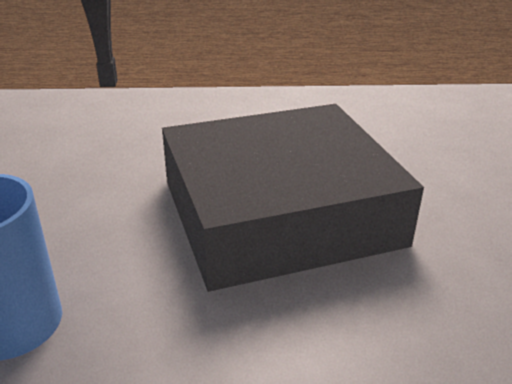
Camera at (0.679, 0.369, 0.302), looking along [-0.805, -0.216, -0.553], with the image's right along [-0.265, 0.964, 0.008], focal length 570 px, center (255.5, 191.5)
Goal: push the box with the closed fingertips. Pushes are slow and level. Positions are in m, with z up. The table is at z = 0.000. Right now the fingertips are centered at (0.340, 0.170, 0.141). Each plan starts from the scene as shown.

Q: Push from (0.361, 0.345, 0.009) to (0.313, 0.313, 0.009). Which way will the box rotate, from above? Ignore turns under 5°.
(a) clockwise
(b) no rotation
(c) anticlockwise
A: b

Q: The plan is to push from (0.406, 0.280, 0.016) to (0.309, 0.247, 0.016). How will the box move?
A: It slides, and turns clockwise by about 20° (seen from above).

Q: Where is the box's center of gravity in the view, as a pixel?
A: (280, 184)

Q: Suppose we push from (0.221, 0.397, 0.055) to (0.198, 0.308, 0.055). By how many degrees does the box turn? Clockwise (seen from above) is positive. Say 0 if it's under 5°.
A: -19

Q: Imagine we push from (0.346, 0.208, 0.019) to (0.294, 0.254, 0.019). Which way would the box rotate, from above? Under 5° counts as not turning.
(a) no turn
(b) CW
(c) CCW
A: a

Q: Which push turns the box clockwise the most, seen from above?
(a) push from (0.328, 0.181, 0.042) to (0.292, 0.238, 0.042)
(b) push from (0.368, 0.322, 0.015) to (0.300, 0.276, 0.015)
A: (b)

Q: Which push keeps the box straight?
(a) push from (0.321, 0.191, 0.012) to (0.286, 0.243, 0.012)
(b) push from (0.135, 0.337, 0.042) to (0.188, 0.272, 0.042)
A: (a)

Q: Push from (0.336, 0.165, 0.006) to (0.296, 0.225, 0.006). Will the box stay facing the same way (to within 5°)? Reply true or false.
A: true

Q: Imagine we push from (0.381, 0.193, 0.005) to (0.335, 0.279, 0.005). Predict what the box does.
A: It slides, and turns counterclockwise by about 15° (seen from above).

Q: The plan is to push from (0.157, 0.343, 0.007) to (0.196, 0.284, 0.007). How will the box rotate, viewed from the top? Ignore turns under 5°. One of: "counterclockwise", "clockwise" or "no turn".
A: counterclockwise
